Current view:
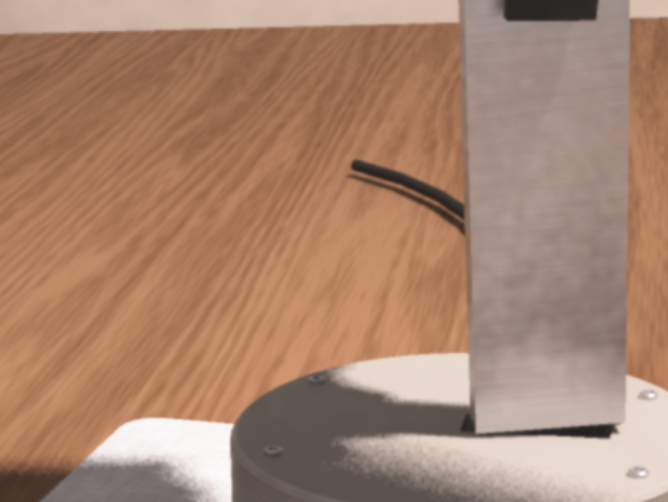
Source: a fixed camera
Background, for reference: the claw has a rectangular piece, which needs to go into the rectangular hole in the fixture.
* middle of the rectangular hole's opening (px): (536, 425)
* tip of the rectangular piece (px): (546, 422)
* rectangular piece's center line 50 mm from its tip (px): (544, 210)
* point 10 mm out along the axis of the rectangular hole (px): (538, 384)
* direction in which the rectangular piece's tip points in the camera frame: [0.12, 0.90, 0.42]
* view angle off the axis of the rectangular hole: 69 deg
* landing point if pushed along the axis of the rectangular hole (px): (546, 427)
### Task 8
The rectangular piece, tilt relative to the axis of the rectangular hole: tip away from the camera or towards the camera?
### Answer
away
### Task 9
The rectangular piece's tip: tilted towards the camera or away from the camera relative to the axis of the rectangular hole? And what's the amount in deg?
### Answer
away, 3 deg
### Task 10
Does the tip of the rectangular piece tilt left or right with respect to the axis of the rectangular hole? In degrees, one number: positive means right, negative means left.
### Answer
+2
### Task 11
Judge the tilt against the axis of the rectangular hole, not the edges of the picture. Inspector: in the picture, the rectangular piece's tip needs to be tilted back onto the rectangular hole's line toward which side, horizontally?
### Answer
Left
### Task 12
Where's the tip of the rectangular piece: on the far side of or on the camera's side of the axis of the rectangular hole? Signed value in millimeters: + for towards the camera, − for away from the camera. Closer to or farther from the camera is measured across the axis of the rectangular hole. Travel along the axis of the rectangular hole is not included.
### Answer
+0.7
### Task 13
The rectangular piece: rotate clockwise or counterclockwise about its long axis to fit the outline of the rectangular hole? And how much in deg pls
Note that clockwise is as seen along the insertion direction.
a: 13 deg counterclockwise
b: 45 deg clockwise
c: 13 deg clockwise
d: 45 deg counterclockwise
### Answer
c
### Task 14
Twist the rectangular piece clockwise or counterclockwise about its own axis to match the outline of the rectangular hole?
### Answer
clockwise
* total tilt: 4 deg
